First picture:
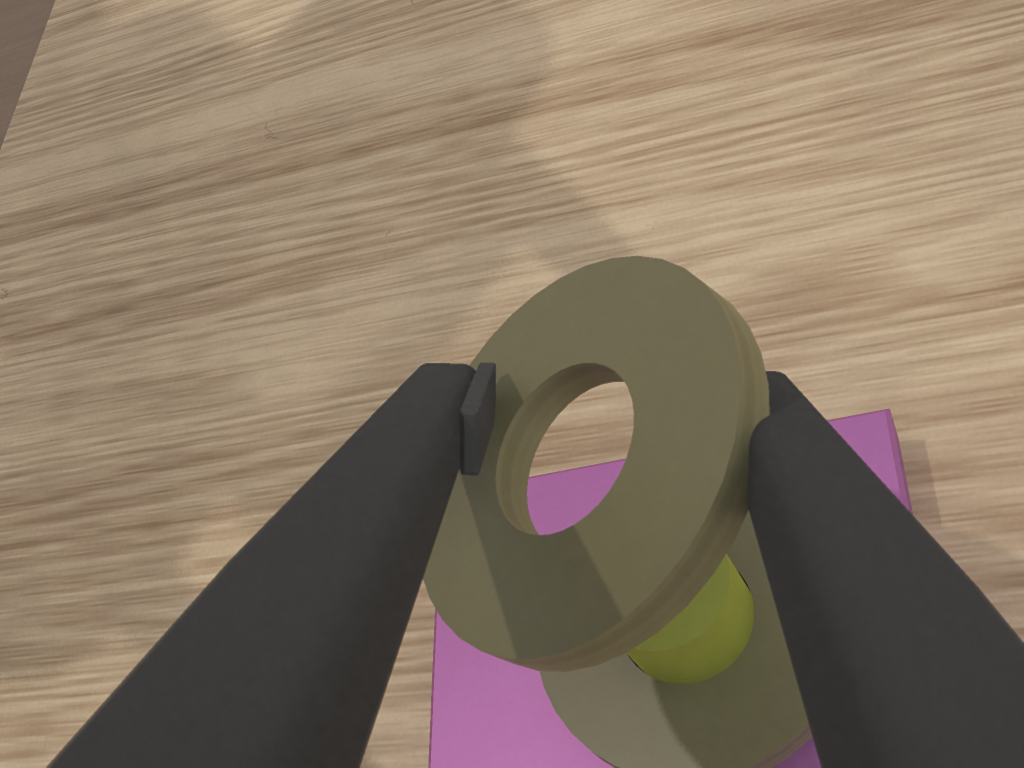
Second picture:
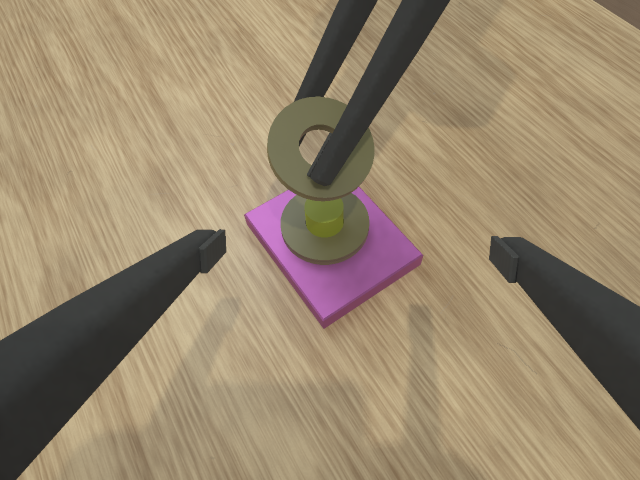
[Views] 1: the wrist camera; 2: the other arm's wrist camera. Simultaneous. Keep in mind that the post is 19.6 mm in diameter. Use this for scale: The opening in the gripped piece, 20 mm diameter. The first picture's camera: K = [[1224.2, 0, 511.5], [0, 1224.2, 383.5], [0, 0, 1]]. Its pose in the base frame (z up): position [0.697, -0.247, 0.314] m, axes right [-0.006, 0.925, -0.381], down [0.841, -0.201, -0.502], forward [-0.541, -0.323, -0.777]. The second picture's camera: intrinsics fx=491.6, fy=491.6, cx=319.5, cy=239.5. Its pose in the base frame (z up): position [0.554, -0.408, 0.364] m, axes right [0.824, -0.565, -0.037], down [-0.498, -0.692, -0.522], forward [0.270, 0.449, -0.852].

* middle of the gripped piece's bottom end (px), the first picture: (593, 464)
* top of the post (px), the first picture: (658, 581)
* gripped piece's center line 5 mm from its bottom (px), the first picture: (562, 447)
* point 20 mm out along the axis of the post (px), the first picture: (611, 520)
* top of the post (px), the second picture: (323, 206)
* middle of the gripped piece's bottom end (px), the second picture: (320, 150)
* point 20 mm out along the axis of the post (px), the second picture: (322, 181)
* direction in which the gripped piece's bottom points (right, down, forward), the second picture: [-0.16, 0.22, 0.96]
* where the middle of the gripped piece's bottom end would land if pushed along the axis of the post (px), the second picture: (322, 200)
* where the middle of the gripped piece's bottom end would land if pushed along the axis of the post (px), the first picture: (683, 588)
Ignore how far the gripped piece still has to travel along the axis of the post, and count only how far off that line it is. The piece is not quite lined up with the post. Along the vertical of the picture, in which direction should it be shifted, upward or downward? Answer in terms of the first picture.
Upward
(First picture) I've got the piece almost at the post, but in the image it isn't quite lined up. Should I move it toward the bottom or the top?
top
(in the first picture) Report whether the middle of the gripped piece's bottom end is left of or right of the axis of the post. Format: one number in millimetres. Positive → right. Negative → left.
3
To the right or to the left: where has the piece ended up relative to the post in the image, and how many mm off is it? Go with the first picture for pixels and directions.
To the right, 3 mm
